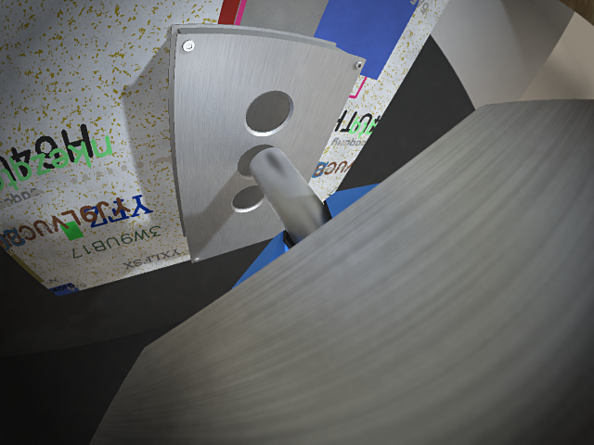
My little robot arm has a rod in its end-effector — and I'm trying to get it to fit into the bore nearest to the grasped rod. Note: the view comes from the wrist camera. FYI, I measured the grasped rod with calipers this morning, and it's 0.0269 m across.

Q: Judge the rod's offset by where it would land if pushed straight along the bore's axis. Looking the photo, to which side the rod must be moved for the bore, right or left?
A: Left

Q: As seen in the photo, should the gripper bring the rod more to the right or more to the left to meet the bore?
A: It should bring it more to the left.

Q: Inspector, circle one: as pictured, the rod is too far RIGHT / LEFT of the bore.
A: Right

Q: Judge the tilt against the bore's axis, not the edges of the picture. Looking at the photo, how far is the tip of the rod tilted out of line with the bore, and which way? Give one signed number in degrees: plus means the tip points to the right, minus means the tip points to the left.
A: -2°

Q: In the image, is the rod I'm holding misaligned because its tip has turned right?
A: No

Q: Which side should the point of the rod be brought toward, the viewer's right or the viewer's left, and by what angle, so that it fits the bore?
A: The viewer's right, 2°
